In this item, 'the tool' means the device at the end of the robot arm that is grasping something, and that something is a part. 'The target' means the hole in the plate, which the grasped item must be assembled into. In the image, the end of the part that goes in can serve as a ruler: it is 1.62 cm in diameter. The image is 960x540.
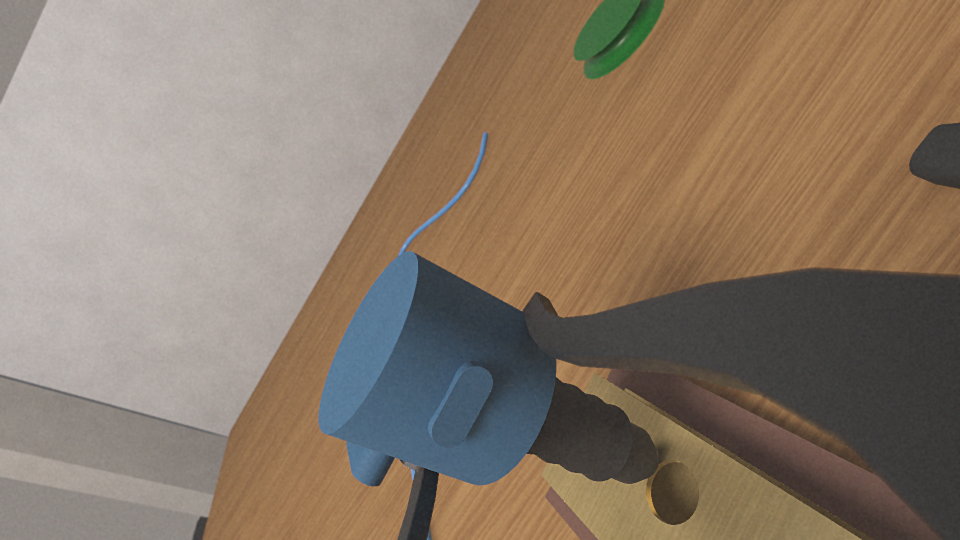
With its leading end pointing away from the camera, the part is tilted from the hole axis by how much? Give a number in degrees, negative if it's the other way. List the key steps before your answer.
Leading end at (643, 460)
50 mm back along its center line: (510, 400)
If it were straight, that would be at (513, 407)
The difference has a component of 5.3 px further from the camera
At about 2.39 px/mm, that's 5.3 / 2.39 = 2.2 mm
Its rear end leans asin(2.2 / 50) = 3° that way, so its leading end points nearer to the camera
Answer: -3

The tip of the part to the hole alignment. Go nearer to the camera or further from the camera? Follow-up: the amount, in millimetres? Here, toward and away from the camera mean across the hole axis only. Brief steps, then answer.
Leading end at (643, 460), hole at (671, 491)
Gap along the axis ≈ 2.5 mm
Pushed straight in, it lands at (649, 462)
Its miss has a component of 28.5 px further from the camera
Scale that way ≈ 3.14 px/mm
Offset = 28.5 / 3.14 = 9.1 mm
Answer: Nearer, 9.1 mm

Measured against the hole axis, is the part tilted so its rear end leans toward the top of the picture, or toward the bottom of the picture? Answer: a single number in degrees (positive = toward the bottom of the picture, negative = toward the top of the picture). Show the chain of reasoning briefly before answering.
Leading end at (643, 460)
50 mm back along its center line: (510, 400)
If it were straight, that would be at (513, 407)
The difference has a component of 5.6 px toward the top of the picture
At about 4.16 px/mm, that's 5.6 / 4.16 = 1.3 mm
Its rear end leans asin(1.3 / 50) = 1° that way, so its leading end points toward the bottom of the picture
Answer: -1

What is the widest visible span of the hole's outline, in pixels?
65 px

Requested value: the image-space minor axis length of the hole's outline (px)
53 px

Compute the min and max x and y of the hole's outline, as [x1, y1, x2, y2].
[646, 460, 698, 524]

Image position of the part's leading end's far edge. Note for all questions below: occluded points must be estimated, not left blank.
(630, 455)

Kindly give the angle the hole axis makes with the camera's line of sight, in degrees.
36 deg

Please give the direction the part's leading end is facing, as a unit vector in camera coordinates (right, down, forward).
[0.80, 0.45, 0.39]

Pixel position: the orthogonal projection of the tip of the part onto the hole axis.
(665, 489)
